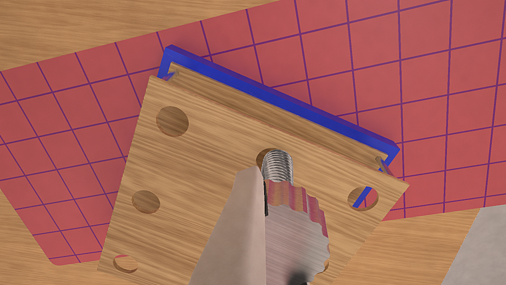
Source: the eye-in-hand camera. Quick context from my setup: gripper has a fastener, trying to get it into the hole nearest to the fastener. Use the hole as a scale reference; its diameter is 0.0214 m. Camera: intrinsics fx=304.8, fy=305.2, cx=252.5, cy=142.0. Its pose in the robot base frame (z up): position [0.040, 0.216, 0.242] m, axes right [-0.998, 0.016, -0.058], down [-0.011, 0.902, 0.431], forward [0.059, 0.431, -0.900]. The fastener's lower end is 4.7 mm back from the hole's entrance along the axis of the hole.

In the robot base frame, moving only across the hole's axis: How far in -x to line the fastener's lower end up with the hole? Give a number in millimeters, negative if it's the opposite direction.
-4.1
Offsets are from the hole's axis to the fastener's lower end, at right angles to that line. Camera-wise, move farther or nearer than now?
Farther
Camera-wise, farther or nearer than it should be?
Nearer
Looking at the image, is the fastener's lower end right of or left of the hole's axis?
right
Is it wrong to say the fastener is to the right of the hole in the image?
No
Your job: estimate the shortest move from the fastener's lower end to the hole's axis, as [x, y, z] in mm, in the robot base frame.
[4.1, 2.8, 0.0]
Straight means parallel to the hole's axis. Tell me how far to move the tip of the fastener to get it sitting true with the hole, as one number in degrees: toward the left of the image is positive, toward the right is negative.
3°
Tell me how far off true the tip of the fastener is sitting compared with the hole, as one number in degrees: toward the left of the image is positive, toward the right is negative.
-3°
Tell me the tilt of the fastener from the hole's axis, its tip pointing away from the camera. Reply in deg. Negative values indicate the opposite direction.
1
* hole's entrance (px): x=271, y=162
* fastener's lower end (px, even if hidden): x=277, y=161
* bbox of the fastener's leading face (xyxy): [264, 149, 291, 173]
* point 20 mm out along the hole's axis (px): x=271, y=178
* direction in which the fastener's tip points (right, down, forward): [0.11, -0.41, 0.91]
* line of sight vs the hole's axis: 29°
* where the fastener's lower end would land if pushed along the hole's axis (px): x=277, y=158
